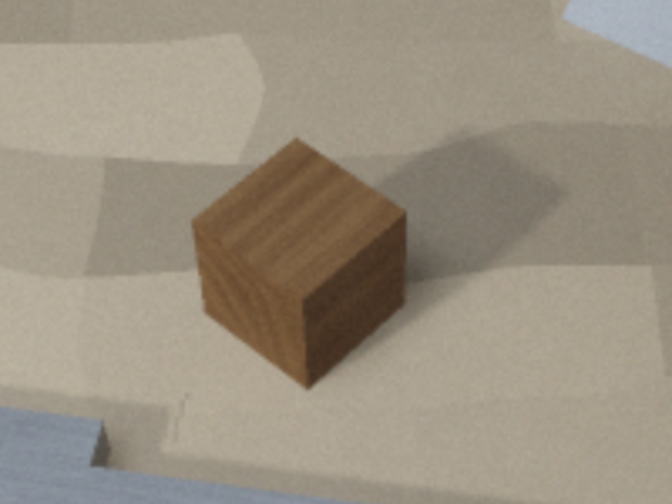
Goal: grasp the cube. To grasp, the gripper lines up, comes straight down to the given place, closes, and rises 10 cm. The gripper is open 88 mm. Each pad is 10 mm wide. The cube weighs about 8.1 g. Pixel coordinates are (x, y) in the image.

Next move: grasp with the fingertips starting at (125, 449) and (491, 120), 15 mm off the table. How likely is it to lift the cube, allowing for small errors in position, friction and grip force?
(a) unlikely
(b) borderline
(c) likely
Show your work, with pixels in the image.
Way in: clear.
The fingers overlap it by 9 mm from their tips.
Width at the pads: 23 mm
Once gripped, the pads press on it head-on.
Weight: about 8.1 g
Center of mass: (302, 263), 5 mm horizontally from the middle of where it's gripped
The pads can hold that.
Answer: c
